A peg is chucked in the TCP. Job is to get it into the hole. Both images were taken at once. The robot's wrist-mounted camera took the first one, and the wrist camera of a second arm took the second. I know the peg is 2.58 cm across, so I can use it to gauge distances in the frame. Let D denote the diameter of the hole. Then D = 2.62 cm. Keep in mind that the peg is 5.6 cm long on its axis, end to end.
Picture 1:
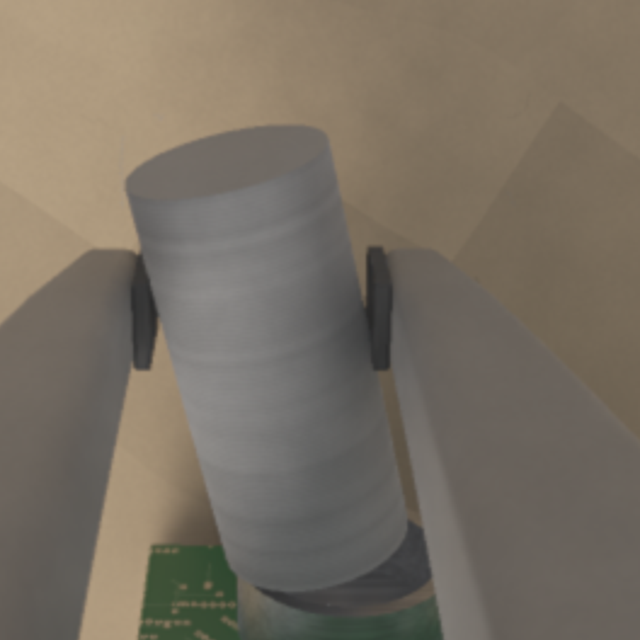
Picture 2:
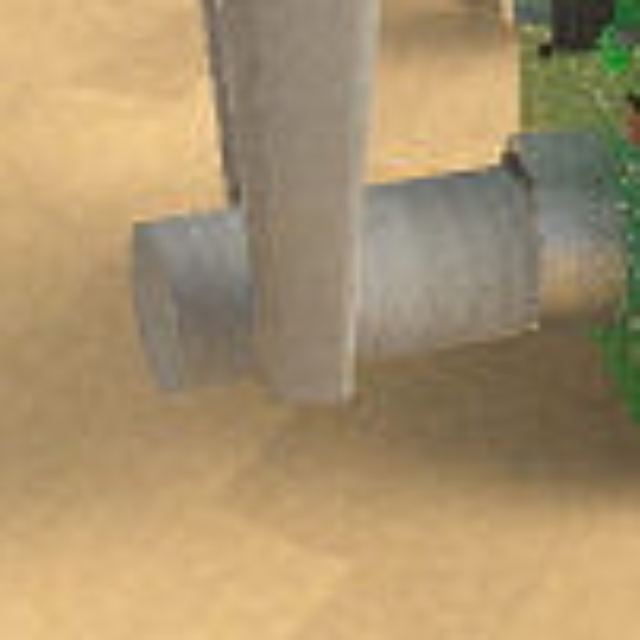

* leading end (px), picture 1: [316, 535]
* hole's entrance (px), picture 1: [346, 553]
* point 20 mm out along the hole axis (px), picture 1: [351, 428]
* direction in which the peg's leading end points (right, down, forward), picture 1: [0.22, 0.93, 0.31]
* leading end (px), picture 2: [506, 249]
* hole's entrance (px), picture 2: [519, 234]
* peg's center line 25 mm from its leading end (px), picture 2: [352, 275]
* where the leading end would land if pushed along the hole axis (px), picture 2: [525, 247]
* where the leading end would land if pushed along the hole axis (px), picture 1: [316, 552]
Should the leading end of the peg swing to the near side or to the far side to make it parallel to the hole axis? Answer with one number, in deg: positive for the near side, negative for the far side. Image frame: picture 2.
+12
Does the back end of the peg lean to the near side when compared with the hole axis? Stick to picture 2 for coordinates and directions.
yes
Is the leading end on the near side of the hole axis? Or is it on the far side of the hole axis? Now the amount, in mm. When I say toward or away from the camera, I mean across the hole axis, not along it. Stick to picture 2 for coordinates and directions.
3.8 mm to the near side
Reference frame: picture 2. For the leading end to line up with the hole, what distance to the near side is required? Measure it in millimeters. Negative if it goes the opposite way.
-3.8
